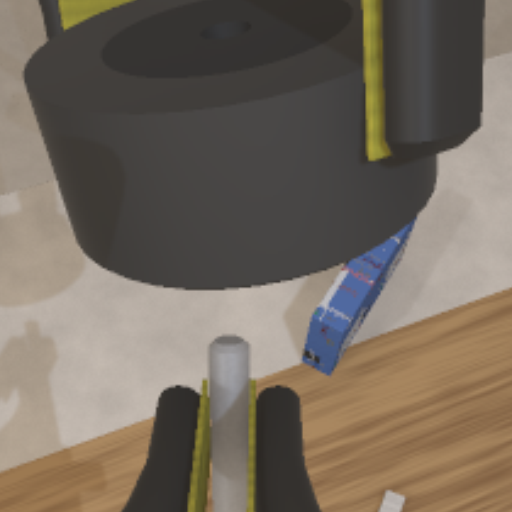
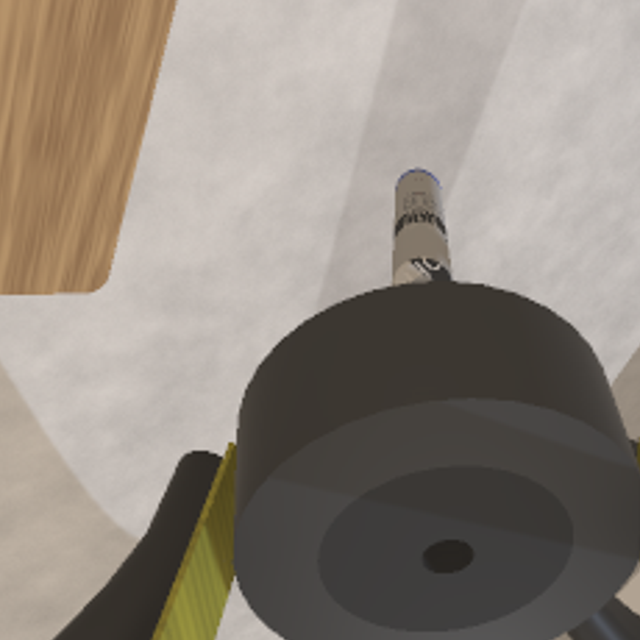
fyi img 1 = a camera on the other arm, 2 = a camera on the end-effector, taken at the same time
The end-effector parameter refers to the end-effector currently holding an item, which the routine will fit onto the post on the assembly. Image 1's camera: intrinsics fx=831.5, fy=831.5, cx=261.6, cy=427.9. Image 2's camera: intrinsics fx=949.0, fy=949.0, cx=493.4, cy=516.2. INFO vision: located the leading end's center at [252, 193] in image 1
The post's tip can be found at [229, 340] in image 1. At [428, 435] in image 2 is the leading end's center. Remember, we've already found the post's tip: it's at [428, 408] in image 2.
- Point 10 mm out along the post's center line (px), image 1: [227, 274]
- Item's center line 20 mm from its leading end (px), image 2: [446, 545]
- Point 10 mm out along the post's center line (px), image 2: [429, 436]
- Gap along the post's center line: 2.1 cm
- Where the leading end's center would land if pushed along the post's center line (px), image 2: [425, 377]
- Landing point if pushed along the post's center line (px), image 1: [253, 331]
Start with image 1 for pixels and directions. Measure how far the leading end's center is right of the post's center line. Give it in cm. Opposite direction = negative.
0.4
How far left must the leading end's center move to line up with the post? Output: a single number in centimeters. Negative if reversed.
0.4
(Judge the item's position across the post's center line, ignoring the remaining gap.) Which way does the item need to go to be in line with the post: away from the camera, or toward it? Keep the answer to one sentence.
It needs to go toward the camera.
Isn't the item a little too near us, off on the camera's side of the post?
No
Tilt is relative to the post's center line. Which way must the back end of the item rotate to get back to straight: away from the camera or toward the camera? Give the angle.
Away from the camera, 15°
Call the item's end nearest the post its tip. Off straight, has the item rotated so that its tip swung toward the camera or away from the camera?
Away from the camera
